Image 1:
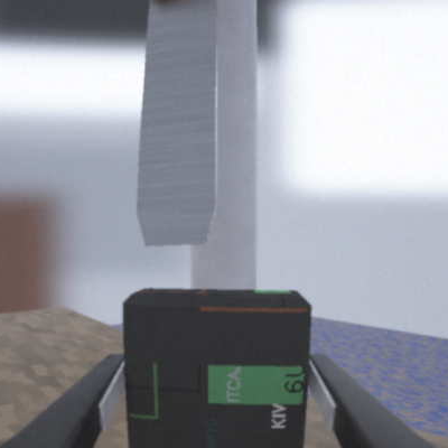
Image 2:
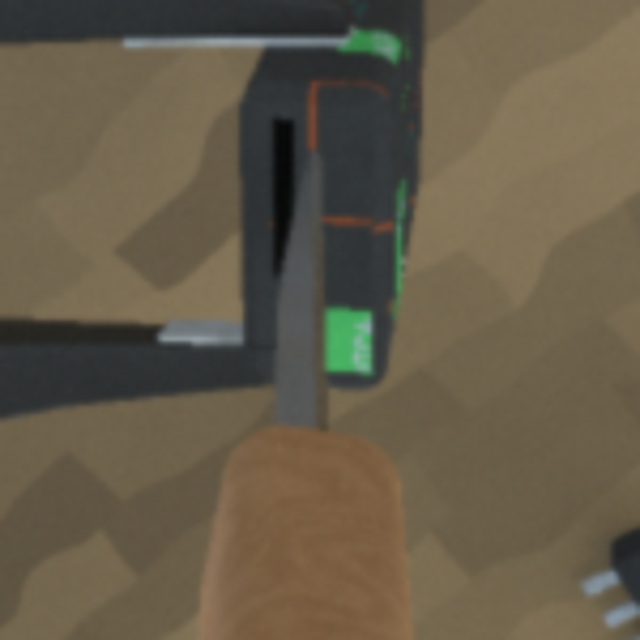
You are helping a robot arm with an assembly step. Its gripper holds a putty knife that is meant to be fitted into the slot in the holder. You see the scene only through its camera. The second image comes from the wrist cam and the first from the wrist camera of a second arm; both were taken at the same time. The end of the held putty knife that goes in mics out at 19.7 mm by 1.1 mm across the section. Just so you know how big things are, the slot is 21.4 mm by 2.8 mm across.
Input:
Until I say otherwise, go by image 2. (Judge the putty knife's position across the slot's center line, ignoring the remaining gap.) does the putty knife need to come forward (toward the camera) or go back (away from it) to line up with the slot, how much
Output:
back, 4.5 mm
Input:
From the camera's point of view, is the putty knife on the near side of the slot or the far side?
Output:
The near side.
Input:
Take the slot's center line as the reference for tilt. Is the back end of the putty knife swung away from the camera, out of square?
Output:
No
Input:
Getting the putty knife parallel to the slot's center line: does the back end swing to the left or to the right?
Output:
Left
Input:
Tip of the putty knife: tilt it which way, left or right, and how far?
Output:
6° to the right
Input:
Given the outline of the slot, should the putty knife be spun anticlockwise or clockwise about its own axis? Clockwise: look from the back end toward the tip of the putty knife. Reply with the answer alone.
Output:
Anticlockwise
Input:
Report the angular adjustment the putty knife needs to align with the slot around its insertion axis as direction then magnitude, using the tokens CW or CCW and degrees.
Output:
CCW 11
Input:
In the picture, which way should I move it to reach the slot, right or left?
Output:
left
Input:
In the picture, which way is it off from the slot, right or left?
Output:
right
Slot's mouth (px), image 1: [188, 294]
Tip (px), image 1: [174, 245]
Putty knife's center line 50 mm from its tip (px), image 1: [180, 56]
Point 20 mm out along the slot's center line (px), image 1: [189, 205]
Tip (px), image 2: [298, 207]
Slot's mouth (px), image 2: [283, 199]
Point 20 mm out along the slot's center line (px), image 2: [261, 266]
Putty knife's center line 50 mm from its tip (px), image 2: [298, 410]
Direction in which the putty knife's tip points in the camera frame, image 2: [0.00, -0.62, 0.79]
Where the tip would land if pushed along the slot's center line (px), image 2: [309, 172]
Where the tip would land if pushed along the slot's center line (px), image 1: [174, 292]
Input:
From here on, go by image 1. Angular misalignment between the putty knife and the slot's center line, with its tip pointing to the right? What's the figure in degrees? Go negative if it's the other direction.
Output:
0
